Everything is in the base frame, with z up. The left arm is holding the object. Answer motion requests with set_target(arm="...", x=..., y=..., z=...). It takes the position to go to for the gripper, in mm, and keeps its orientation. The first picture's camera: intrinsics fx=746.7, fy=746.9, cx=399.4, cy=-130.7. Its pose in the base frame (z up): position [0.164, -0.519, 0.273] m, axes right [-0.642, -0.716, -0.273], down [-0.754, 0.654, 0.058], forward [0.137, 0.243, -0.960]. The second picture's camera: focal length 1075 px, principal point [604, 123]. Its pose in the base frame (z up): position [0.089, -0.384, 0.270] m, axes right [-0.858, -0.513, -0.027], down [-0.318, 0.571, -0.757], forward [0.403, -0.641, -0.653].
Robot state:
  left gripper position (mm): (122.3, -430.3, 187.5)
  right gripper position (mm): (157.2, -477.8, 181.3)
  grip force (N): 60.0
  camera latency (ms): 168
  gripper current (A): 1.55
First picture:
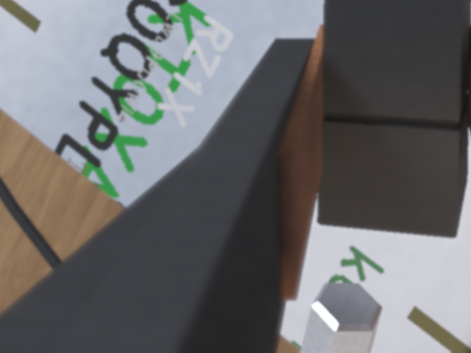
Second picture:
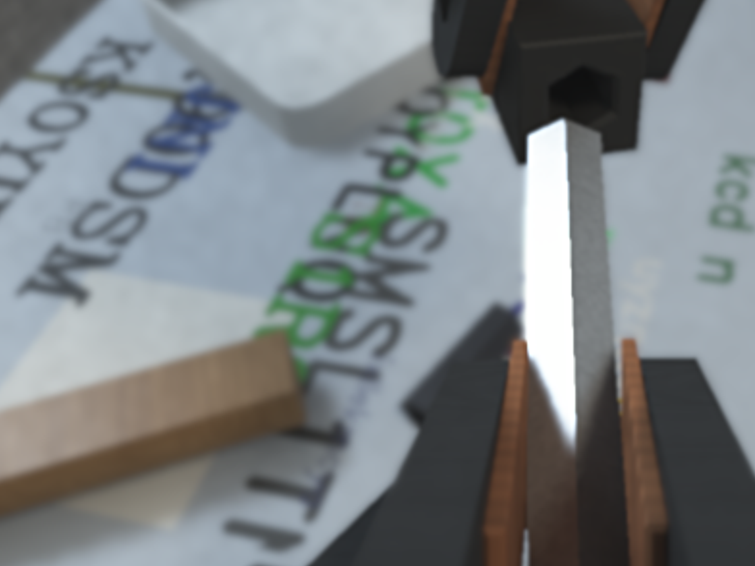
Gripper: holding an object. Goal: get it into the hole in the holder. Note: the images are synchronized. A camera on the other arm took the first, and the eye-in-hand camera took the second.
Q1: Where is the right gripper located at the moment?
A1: (157.2, -477.8, 181.3)

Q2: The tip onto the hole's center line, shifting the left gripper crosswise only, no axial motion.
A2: set_target(arm="left", x=118.6, y=-434.0, z=184.9)
